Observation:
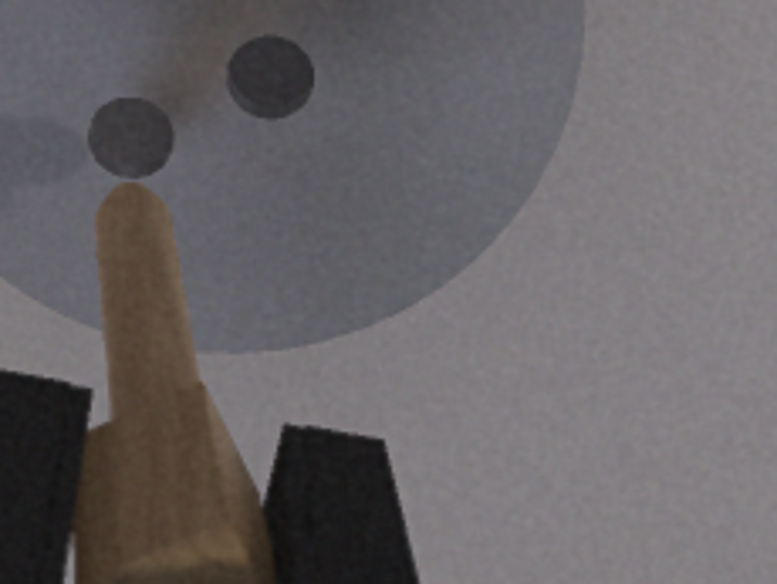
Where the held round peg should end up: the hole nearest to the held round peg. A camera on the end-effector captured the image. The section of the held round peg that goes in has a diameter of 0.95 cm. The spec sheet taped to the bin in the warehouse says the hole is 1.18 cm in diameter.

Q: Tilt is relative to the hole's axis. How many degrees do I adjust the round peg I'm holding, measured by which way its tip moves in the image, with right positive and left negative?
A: 10°
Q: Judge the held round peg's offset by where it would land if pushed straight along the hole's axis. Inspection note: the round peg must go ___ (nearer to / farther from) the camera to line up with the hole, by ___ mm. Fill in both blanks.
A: Nearer to, 2.0 mm
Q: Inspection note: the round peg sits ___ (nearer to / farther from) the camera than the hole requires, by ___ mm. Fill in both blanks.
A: Farther from, 2.0 mm
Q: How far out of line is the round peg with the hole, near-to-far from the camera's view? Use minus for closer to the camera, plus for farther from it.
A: +2.0 mm
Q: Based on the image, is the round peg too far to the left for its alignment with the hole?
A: No
